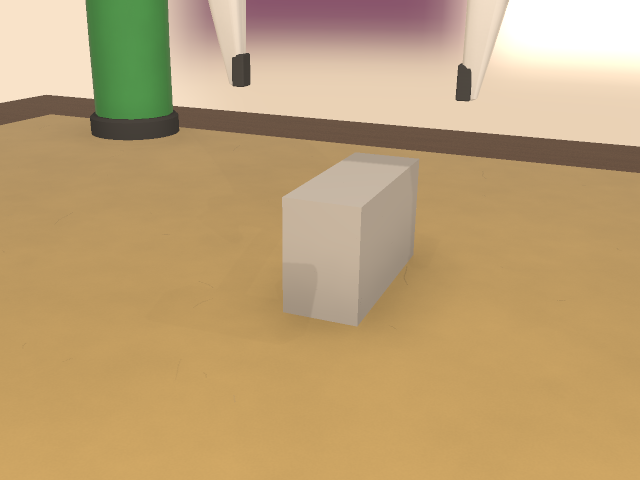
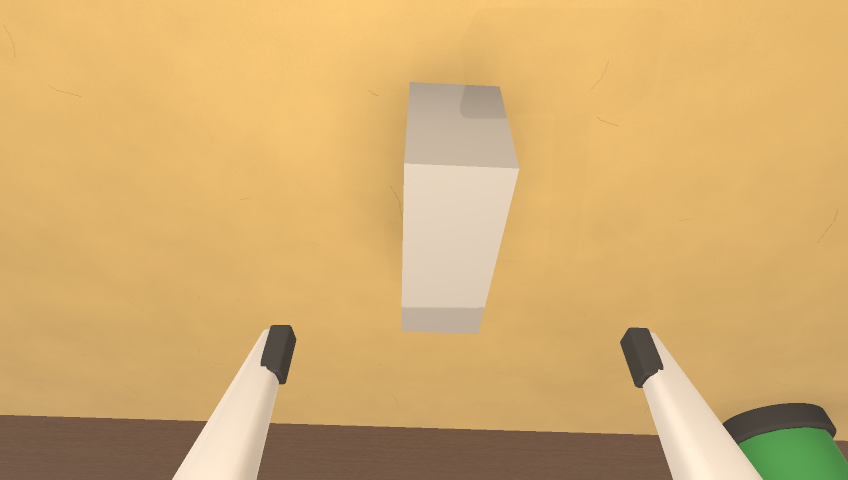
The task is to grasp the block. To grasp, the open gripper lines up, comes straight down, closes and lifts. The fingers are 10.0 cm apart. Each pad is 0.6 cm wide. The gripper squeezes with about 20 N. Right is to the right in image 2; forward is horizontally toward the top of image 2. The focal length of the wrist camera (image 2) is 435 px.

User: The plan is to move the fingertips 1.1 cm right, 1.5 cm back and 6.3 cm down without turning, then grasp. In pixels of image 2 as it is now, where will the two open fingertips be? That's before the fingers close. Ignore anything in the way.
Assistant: (359, 224) and (592, 225)

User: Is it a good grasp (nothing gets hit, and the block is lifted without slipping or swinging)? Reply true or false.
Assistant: true

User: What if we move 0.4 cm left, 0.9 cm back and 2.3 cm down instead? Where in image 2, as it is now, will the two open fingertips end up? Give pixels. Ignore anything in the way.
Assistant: (302, 290) and (583, 293)
